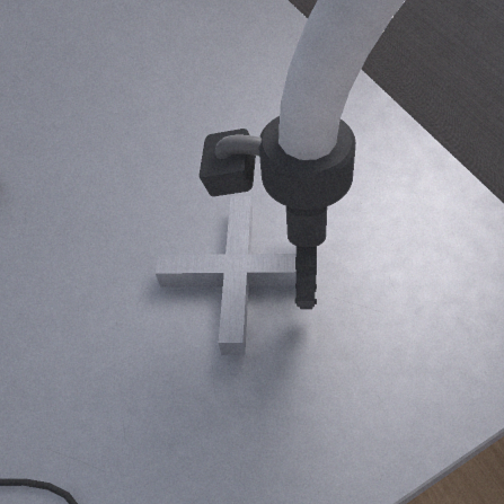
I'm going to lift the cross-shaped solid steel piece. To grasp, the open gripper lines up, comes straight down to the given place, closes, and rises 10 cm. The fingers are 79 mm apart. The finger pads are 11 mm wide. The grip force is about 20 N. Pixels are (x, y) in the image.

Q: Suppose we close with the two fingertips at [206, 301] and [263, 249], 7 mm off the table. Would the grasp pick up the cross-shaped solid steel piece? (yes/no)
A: yes
